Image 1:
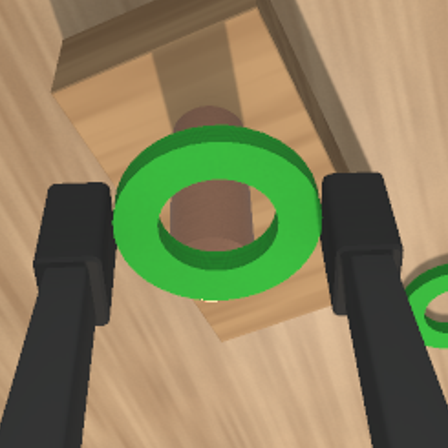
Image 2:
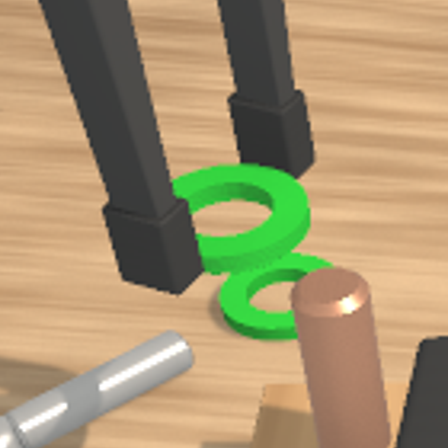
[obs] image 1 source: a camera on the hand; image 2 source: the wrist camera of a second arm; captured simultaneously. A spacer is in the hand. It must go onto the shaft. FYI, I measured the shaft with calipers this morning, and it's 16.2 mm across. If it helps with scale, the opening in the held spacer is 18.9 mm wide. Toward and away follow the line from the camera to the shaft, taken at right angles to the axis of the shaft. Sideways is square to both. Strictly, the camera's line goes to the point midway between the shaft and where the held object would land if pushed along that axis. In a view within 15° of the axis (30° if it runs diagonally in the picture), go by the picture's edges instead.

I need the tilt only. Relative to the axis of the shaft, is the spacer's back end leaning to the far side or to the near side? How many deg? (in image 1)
0°

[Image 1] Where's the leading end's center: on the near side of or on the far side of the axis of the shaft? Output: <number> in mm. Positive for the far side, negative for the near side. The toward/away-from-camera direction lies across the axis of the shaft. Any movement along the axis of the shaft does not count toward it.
-23

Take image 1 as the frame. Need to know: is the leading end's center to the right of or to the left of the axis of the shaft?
Right

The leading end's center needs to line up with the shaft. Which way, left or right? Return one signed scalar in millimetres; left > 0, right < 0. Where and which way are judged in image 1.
1

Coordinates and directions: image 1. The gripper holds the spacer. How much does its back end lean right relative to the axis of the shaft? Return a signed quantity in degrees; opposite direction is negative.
0

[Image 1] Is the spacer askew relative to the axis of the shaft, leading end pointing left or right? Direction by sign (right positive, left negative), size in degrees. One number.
0
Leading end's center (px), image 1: (217, 208)
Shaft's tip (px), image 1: (212, 277)
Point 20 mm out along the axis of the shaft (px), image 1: (215, 361)
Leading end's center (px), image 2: (230, 226)
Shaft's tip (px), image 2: (328, 284)
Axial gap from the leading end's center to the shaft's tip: 8 mm
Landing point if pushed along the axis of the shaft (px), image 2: (236, 255)
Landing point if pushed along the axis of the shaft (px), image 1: (216, 179)
